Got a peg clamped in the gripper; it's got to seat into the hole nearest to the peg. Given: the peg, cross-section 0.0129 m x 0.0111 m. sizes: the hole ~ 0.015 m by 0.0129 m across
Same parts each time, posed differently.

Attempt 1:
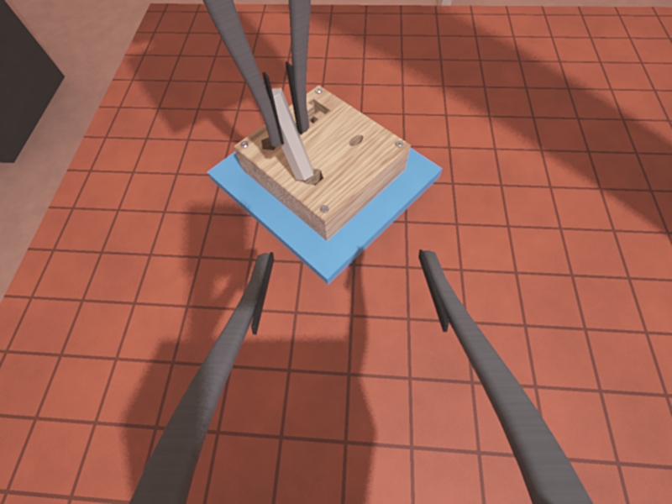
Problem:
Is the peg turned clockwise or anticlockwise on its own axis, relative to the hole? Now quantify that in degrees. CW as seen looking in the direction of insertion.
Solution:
12 degrees clockwise
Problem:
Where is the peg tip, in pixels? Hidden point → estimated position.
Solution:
[305, 174]
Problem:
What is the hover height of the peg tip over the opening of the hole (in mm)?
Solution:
3.4

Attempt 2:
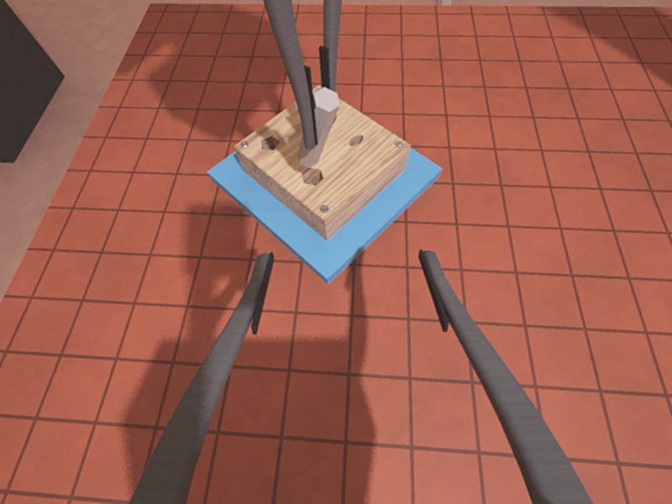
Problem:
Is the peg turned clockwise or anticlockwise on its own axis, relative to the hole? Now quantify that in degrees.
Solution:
4 degrees clockwise
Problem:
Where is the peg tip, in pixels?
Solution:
[307, 158]
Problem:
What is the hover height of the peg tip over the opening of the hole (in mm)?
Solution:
17.9
